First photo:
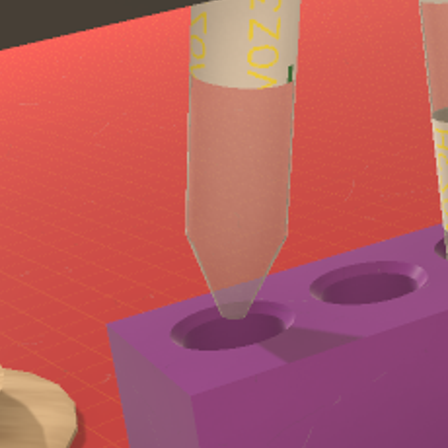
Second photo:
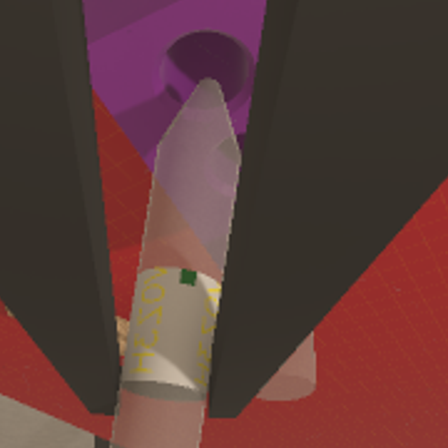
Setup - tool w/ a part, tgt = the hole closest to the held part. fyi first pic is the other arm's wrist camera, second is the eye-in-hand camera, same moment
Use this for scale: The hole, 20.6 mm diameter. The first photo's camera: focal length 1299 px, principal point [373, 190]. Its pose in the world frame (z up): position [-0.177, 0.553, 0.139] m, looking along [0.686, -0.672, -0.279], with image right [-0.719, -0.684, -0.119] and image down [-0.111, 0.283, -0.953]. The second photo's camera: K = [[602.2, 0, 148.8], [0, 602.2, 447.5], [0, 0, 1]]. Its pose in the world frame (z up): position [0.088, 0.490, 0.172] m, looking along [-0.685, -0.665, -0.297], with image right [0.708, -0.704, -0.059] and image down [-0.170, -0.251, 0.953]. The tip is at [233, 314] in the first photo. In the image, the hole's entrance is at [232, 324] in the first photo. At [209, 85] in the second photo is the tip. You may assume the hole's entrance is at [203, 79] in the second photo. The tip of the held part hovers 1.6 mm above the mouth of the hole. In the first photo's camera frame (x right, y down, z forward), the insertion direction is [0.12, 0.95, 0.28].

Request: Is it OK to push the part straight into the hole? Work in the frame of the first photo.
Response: Not yet. Tilt the part's back end 10° left and 7° away from the camera, pivoting on its tip. Shift the part 1.4 mm towards the camera. Then slide it straight in.
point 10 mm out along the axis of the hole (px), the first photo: [225, 276]
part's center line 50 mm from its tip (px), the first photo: [243, 68]
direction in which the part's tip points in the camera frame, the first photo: [-0.08, 0.93, 0.36]
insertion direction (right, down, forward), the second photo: [0.06, -0.95, 0.30]
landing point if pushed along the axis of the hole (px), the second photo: [209, 80]
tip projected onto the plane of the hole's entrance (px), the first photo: [234, 321]
